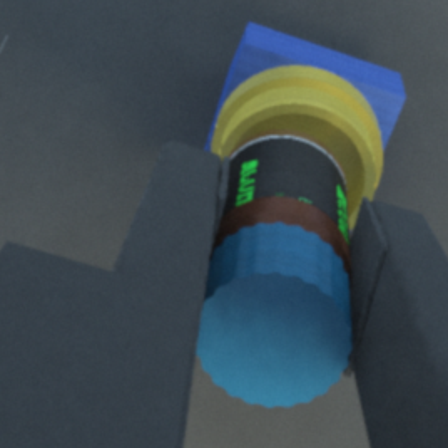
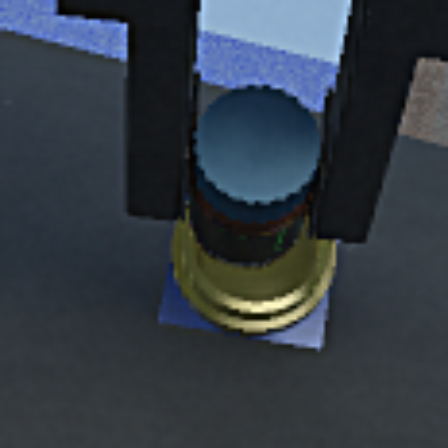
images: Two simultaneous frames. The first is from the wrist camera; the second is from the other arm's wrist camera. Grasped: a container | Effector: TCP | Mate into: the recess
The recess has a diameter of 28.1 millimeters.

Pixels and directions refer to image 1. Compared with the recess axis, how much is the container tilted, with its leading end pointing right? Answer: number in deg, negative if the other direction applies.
0
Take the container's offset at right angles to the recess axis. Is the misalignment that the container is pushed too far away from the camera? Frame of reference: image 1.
No
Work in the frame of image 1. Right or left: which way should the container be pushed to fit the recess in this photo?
It should be pushed to the right.
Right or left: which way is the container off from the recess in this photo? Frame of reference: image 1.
It's off to the left.
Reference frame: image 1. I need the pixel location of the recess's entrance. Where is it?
[295, 177]
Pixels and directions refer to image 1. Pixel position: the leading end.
[283, 181]
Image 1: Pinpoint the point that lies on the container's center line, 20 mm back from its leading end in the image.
[278, 243]
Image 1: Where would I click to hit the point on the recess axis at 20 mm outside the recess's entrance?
[293, 236]
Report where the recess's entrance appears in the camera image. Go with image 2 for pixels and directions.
[256, 239]
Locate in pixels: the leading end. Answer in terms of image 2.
[245, 216]
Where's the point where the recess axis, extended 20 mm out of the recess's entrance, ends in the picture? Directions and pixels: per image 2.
[262, 209]
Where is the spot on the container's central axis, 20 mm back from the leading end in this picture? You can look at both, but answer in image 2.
[251, 185]
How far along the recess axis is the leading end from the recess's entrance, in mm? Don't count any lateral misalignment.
6.9 mm
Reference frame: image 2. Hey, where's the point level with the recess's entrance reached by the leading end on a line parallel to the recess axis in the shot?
[243, 226]
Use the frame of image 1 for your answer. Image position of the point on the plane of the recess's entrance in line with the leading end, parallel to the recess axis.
[284, 162]
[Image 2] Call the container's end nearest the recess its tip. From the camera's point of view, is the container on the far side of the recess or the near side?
The far side
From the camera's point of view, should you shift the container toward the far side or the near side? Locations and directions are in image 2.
The near side
